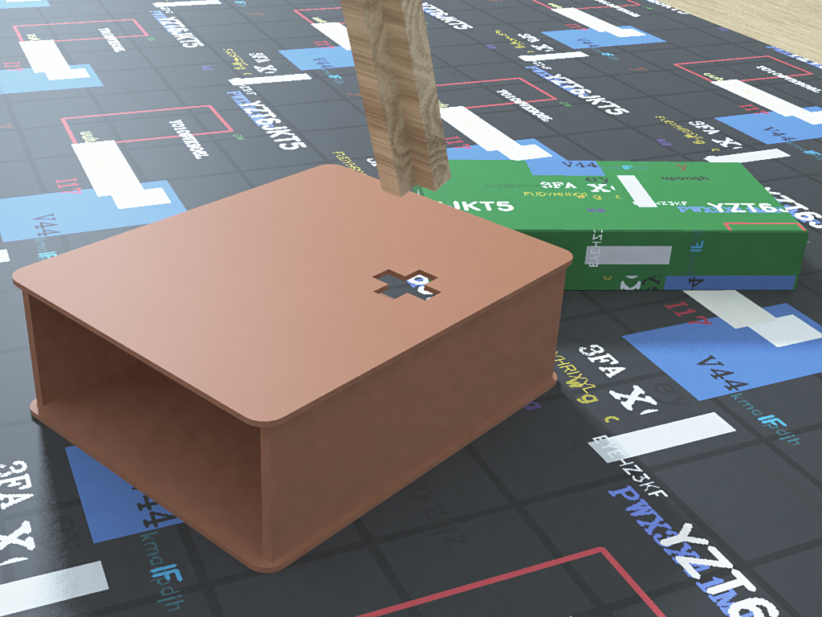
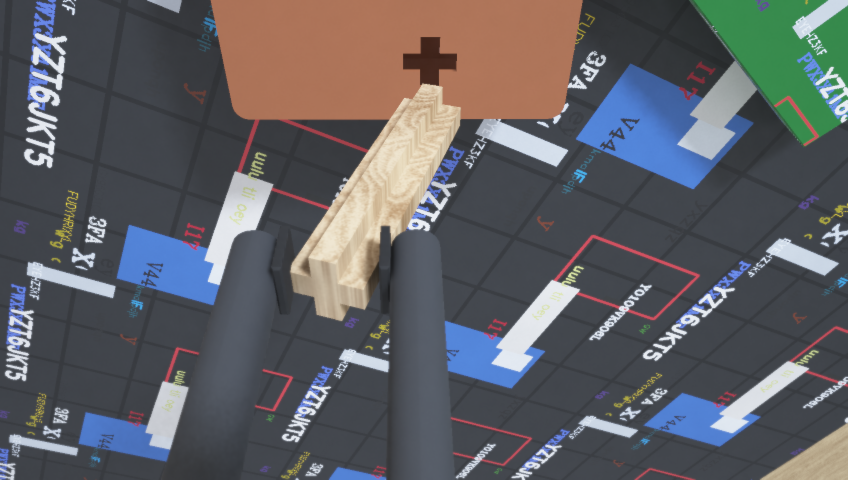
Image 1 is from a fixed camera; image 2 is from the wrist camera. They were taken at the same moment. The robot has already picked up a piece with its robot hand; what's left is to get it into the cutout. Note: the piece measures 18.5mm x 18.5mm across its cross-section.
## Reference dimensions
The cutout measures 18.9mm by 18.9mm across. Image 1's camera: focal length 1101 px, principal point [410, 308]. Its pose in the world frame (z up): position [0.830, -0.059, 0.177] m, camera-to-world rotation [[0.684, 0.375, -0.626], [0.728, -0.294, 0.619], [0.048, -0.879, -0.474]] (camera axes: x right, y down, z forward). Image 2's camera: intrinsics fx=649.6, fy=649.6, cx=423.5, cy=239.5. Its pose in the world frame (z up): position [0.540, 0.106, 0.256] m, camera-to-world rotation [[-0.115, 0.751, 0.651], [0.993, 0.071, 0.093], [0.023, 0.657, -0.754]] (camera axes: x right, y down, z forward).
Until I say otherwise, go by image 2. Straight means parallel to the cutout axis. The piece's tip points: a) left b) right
b
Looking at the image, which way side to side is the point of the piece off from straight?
Right
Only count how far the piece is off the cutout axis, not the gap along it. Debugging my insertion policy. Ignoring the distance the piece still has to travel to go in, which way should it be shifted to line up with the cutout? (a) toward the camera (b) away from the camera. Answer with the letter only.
a
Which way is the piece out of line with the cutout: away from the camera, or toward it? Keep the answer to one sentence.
It is out of line away from the camera.
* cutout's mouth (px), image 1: [406, 284]
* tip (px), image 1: [415, 174]
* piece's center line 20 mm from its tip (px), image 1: [402, 107]
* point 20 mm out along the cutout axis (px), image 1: [409, 215]
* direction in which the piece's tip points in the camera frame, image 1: [0.16, 0.72, 0.67]
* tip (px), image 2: [432, 111]
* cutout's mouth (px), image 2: [429, 62]
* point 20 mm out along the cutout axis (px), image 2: [431, 90]
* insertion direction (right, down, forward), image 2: [-0.02, -0.66, 0.75]
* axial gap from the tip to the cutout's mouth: 32.0 mm
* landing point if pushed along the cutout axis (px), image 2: [429, 65]
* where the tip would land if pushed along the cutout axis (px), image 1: [409, 286]
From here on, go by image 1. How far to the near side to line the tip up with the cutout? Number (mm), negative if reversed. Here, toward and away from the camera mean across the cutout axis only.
-0.9
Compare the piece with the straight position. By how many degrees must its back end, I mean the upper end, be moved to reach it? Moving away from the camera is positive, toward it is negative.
+15°
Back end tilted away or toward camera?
toward
